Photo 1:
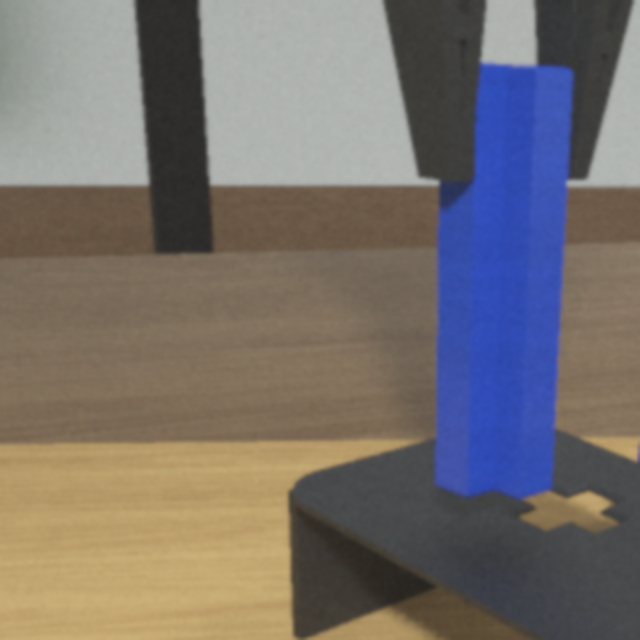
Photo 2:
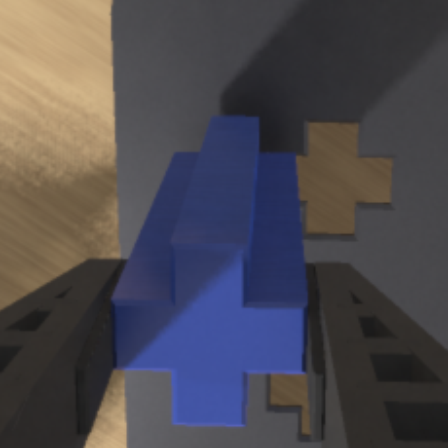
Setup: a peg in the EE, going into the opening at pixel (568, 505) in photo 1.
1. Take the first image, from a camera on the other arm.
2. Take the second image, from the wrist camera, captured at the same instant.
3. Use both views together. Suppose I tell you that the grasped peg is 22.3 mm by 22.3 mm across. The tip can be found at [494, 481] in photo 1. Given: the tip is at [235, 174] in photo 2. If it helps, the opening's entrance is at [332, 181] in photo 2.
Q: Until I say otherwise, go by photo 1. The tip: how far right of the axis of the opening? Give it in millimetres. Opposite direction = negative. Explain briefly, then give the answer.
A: Tip at [494, 481], opening at [568, 505]
Gap along the axis ≈ 8.5 mm
Pushed straight in, it lands at [491, 521]
Its miss has a component of 75.2 px left
Scale that way ≈ 4.98 px/mm
Offset = 75.2 / 4.98 = 15.1 mm
Answer: -15.1

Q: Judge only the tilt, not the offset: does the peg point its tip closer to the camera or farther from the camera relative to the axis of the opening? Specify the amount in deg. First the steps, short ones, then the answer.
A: Tip at [494, 481]
50 mm back along its center line: [502, 212]
If it were straight, that would be at [509, 215]
The difference has a component of 4.2 px farther from the camera
At about 1.06 px/mm, that's 4.2 / 1.06 = 4.0 mm
Its back end leans asin(4.0 / 50) = 5° that way, so its tip points closer to the camera
Answer: closer, 5°

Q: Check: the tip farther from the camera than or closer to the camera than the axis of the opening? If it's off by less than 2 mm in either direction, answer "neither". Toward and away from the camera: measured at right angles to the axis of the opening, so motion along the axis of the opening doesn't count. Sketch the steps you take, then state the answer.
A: Photo 1: tip at [494, 481], opening at [568, 505]
Photo 2: tip at [235, 174], opening at [332, 181]
Let g be the gap along the axis, d the offset away from photo 1's camera, and s the offset to the right in photo 1
s ≈ -15.1 mm
In photo 1 it looks 3.3 mm out along the axis: 0.91 g + 0.41 d + 0.01 s = 3.3
In photo 2 it looks -17.8 mm across the axis (right is positive): 0.78 d + 0.63 s = -17.8
Solving: g = 8.6 mm, d = -10.6 mm
Answer: closer

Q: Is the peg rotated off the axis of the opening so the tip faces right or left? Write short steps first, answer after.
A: Tip at [494, 481]
50 mm back along its center line: [502, 212]
If it were straight, that would be at [509, 215]
The difference has a component of 7.7 px left
At about 5.74 px/mm, that's 7.7 / 5.74 = 1.3 mm
Its back end leans asin(1.3 / 50) = 1° that way, so its tip points right
Answer: right
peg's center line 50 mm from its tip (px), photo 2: [220, 266]
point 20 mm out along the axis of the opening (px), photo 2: [333, 218]
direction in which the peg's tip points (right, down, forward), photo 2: [0.04, -0.23, 0.97]
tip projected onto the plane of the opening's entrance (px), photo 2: [238, 160]
